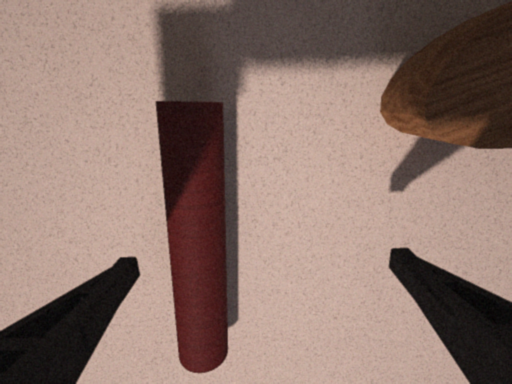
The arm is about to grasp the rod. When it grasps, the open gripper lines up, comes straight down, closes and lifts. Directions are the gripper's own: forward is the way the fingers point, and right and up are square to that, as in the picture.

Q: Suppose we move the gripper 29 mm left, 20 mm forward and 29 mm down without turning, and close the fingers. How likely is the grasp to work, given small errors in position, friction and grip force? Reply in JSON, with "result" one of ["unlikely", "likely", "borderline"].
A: {"result": "likely"}

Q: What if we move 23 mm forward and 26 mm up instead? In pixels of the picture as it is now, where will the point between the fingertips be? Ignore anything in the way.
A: (260, 177)

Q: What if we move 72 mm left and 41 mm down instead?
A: (95, 353)

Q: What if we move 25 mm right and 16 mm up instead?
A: (333, 219)

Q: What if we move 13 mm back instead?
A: (263, 284)

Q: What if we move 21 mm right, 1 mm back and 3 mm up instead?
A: (322, 255)
